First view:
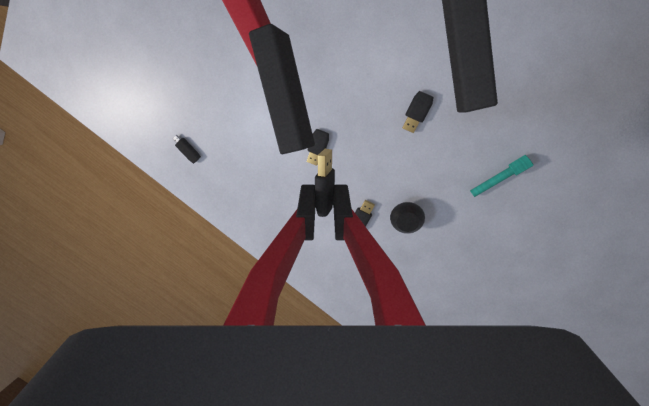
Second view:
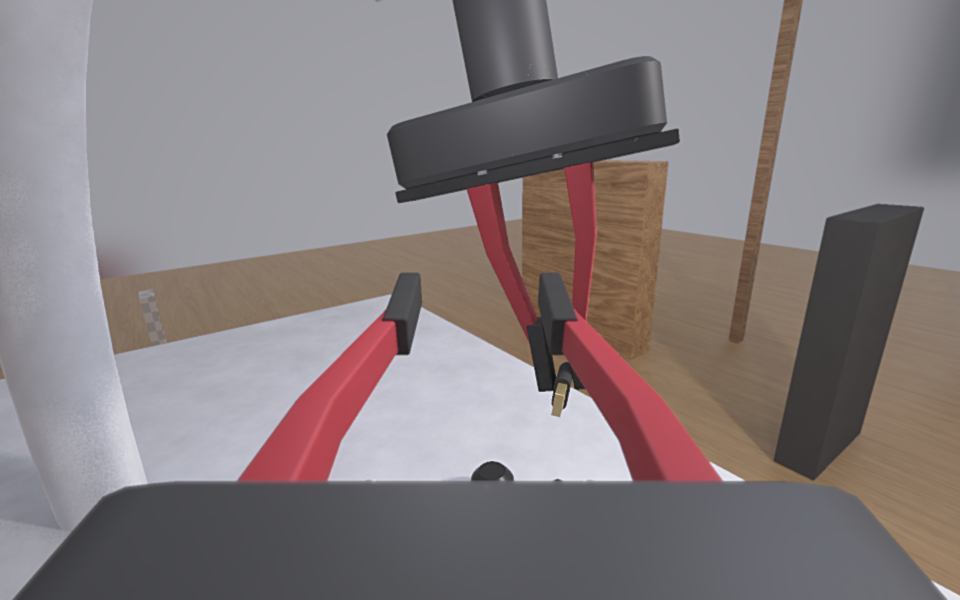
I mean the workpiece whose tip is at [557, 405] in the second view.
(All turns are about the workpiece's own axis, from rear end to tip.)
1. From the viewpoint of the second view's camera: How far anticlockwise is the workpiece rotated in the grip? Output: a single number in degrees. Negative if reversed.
-19

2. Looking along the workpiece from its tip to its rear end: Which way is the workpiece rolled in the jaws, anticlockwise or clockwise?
Clockwise

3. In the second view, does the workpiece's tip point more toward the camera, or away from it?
Toward
